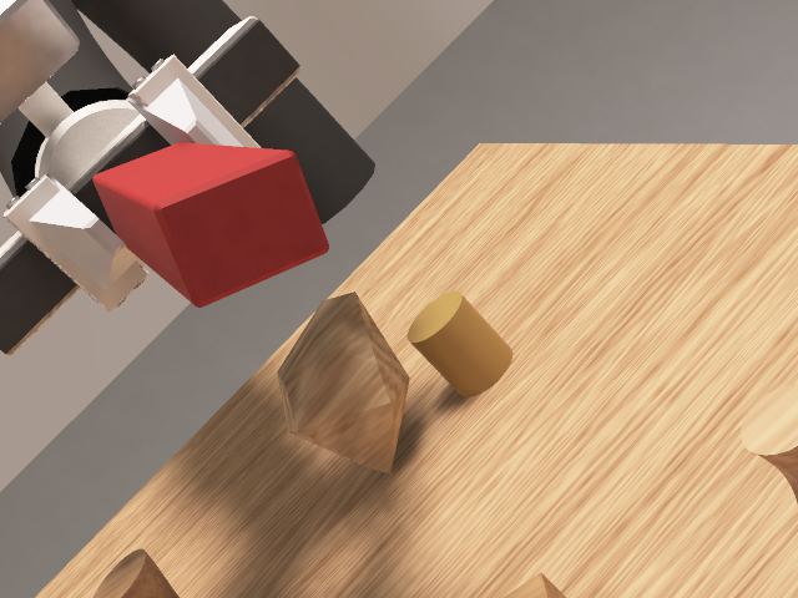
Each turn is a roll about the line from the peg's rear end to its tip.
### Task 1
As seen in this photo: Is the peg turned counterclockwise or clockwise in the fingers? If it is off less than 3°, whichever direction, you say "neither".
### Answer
clockwise

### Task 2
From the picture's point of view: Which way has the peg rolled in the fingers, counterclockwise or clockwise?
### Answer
clockwise

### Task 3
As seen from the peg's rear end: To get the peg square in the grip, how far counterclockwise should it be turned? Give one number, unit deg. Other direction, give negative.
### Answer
-23

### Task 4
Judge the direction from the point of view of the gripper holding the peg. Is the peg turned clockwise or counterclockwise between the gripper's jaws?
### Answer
counterclockwise
